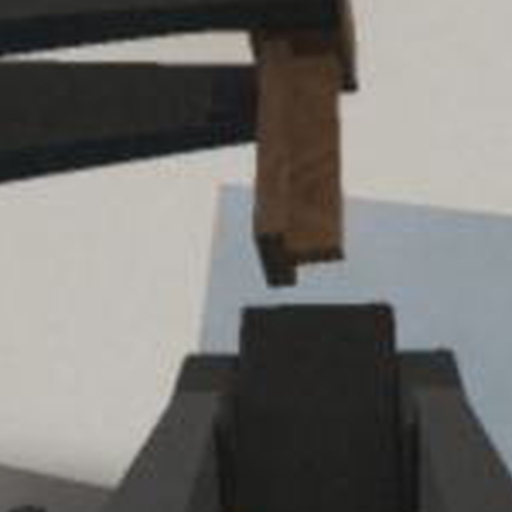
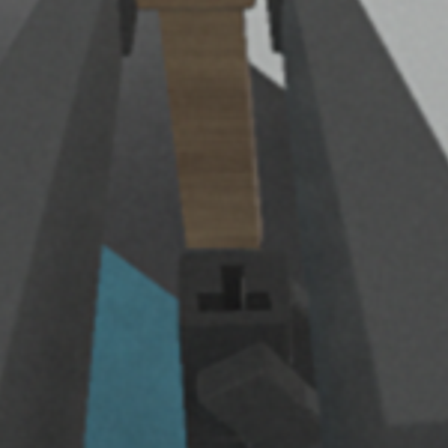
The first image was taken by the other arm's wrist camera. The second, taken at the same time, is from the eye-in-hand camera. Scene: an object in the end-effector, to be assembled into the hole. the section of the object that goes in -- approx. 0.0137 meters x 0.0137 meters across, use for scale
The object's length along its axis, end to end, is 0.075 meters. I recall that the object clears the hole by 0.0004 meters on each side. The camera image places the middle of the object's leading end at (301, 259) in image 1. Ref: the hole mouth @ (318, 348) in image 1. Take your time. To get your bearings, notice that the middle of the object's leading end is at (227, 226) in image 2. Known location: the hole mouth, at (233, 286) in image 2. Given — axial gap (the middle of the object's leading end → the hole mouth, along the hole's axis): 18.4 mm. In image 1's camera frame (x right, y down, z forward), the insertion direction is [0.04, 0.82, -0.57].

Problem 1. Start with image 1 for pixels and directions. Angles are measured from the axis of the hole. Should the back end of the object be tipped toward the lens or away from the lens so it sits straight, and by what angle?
Toward the lens, 4°
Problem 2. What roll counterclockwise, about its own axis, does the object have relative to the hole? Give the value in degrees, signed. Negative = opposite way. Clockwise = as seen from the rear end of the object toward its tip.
-8
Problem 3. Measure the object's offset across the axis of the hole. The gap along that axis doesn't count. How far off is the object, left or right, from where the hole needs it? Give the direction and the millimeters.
3 mm left
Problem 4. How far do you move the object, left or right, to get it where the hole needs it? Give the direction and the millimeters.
3 mm right
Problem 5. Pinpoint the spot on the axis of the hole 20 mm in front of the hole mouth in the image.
(318, 247)
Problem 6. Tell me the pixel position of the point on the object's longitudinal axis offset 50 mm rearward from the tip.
(303, 69)
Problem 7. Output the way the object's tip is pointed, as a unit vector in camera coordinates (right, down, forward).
[0.04, 0.78, -0.62]
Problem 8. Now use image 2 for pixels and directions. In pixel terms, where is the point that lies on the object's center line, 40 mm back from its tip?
(210, 47)
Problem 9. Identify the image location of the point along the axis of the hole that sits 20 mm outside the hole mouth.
(232, 211)
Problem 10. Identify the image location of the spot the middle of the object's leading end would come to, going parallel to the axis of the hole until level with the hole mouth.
(228, 295)
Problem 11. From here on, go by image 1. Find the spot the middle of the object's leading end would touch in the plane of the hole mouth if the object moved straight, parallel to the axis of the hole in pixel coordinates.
(301, 352)
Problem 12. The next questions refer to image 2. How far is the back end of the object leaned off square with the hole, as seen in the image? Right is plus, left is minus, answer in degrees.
-4°
